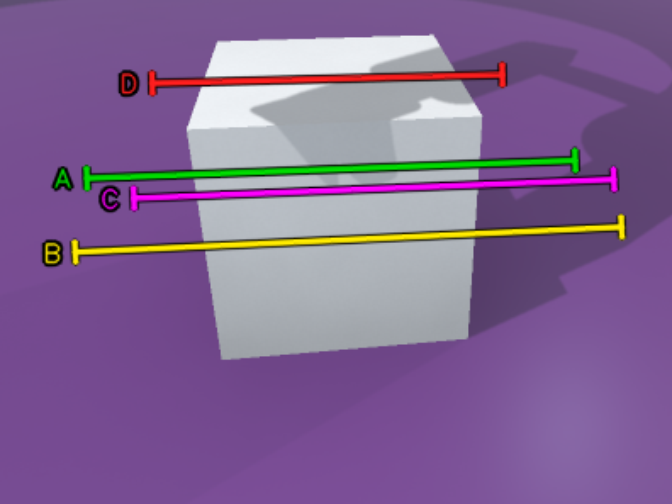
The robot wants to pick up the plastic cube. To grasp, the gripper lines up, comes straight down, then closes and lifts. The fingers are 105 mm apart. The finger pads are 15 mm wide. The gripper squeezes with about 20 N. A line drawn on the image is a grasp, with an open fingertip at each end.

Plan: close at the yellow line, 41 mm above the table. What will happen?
The fingers miss it, and close on air.
